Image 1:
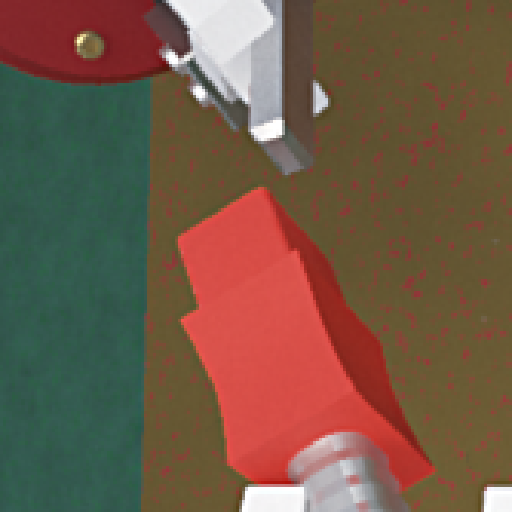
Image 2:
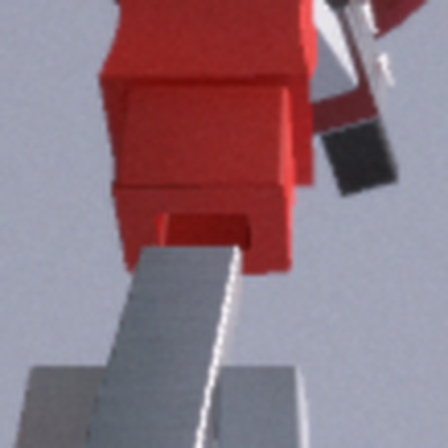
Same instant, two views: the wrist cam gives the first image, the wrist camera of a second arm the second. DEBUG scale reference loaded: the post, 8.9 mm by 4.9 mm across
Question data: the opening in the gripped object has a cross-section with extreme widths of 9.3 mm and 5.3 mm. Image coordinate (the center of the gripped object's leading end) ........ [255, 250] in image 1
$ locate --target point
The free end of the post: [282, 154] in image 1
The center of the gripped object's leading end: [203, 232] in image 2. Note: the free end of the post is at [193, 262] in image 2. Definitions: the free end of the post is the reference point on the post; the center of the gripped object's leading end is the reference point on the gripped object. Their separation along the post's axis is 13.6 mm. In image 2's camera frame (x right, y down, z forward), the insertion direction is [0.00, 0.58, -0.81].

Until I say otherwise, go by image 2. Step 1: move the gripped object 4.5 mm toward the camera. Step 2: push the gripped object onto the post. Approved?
Not yet. Tilt the gripped object's tail end 6.5 degrees right and 16.0 degrees away from the camera, pivoting on its leading end. Then make that move, and guide it straight on.
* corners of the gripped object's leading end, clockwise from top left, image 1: [173, 238], [262, 183], [331, 261], [249, 310]
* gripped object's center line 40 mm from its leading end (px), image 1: [350, 497]
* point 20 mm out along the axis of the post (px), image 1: [282, 277]
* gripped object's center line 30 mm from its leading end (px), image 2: [217, 37]
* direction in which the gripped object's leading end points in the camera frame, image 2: [0.03, 0.80, -0.60]
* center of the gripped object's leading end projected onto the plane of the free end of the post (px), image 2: [187, 303]
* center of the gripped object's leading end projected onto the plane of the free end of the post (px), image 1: [257, 169]

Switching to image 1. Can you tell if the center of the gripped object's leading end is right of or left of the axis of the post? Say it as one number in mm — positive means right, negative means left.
-3.3

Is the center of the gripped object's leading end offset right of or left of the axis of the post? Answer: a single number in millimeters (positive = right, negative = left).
-3.3
